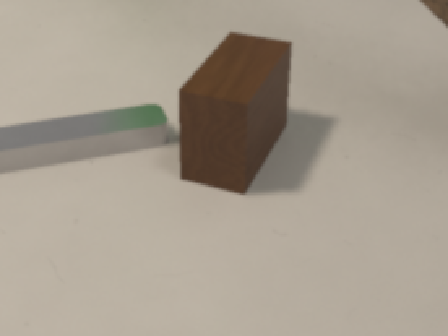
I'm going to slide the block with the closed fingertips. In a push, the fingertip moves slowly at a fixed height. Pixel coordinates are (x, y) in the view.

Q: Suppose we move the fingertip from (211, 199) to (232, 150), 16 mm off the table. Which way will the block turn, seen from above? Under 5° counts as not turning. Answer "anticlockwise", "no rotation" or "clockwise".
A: no rotation
